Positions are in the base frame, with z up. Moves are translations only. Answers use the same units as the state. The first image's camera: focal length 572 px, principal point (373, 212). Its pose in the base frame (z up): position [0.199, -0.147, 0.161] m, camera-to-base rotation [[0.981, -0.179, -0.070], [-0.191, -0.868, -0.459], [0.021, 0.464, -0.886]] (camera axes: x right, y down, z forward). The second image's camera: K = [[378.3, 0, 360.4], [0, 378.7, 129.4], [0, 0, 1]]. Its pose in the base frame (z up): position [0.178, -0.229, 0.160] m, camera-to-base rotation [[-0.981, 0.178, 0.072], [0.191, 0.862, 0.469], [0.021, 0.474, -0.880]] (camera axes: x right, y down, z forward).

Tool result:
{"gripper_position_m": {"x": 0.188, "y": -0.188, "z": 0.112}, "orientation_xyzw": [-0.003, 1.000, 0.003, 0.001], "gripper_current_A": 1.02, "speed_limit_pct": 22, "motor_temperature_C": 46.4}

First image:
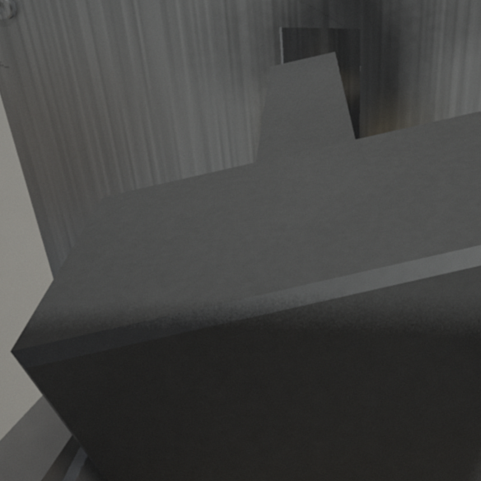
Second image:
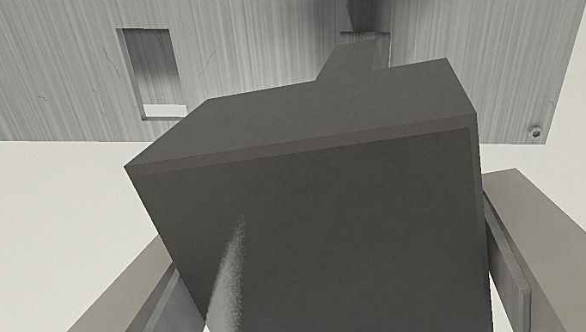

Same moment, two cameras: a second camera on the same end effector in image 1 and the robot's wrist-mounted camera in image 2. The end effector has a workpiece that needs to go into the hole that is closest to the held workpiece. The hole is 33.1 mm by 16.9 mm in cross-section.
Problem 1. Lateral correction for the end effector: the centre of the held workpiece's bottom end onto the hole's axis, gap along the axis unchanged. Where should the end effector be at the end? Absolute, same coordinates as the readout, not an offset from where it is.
{"x": 0.188, "y": -0.187, "z": 0.112}
